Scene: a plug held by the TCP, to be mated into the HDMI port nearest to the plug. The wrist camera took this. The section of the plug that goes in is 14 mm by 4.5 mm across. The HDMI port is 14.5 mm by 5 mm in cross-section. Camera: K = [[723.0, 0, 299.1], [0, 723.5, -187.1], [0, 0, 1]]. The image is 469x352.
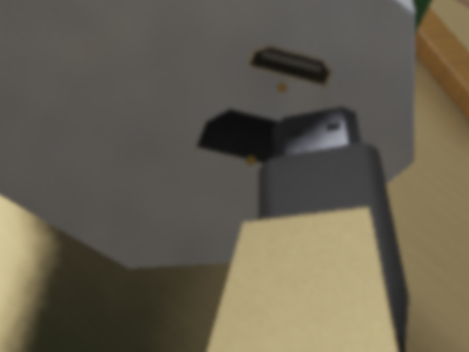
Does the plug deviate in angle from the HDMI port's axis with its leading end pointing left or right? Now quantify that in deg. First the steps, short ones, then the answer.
Leading end at [314, 120]
10 mm back along its center line: [320, 171]
If it were straight, that would be at [317, 170]
The difference has a component of 2.8 px right
At about 6.52 px/mm, that's 2.8 / 6.52 = 0.4 mm
Its tail end leans asin(0.4 / 10) = 2° that way, so its leading end points left
=> left, 2°
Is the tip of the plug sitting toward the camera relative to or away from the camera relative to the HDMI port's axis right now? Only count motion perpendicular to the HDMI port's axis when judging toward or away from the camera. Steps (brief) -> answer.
Leading end at [314, 120], HDMI port at [291, 64]
Gap along the axis ≈ 12.0 mm
Pushed straight in, it lands at [312, 70]
Its miss has a component of 6.5 px away from the camera
Scale that way ≈ 4.43 px/mm
Offset = 6.5 / 4.43 = 1.5 mm
=> away
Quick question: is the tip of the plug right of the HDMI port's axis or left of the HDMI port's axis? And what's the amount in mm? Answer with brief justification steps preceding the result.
Leading end at [314, 120], HDMI port at [291, 64]
Gap along the axis ≈ 12.0 mm
Pushed straight in, it lands at [312, 70]
Its miss has a component of 20.2 px right
Scale that way ≈ 5.52 px/mm
Offset = 20.2 / 5.52 = 3.7 mm
=> right, 3.7 mm
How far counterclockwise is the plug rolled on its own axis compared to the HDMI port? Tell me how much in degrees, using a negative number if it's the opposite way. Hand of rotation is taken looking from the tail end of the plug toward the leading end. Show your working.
Across its leading end, its midline runs from [273, 128] to [356, 113]
Matched to the HDMI port, that would run from [274, 111] to [353, 129]
So it's rolled about 29° counterclockwise
=> 29
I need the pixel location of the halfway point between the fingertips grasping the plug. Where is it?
[316, 264]
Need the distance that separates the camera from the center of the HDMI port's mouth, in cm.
13.8 cm
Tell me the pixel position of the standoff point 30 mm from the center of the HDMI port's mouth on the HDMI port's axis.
[293, 210]
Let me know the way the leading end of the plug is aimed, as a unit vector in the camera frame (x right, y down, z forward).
[-0.06, -0.38, 0.92]
